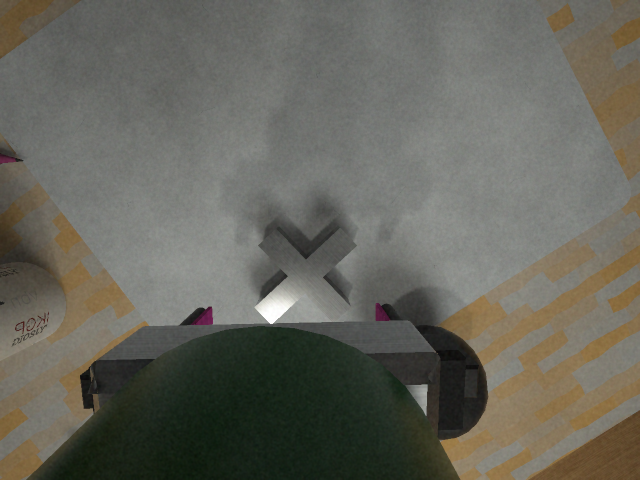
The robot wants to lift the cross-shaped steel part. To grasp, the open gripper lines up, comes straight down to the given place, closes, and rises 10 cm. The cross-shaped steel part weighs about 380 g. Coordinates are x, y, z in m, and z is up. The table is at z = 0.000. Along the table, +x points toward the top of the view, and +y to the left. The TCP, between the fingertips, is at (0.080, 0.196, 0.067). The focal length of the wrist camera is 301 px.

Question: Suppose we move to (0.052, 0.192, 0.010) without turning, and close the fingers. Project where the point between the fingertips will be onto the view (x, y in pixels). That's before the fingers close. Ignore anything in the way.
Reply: (305, 323)

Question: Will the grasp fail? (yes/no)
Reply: yes
